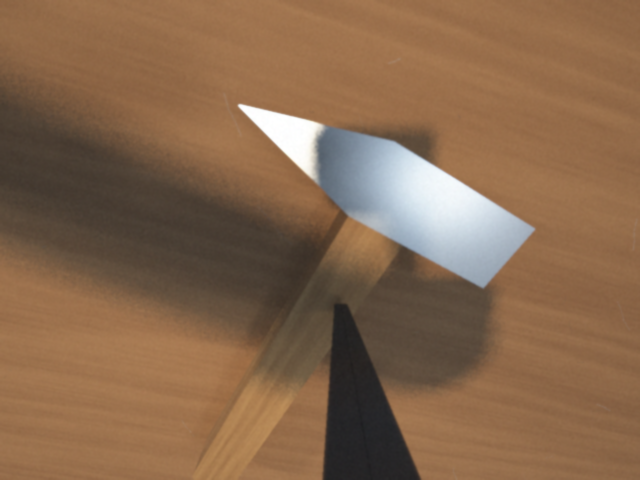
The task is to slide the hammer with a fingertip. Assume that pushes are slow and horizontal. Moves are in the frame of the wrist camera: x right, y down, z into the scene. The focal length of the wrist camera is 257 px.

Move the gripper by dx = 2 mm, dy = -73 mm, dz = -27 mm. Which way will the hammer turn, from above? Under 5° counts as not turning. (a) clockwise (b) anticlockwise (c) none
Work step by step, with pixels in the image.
The push goes from (340, 308) to (350, 134).
In the image, it goes mostly up.
The center of mass is at (385, 220). Projected to the push's height, it's at (391, 227).
The push's line passes left of the center of mass.
Pushing up, left of the center of mass, turns it clockwise.
Answer: a
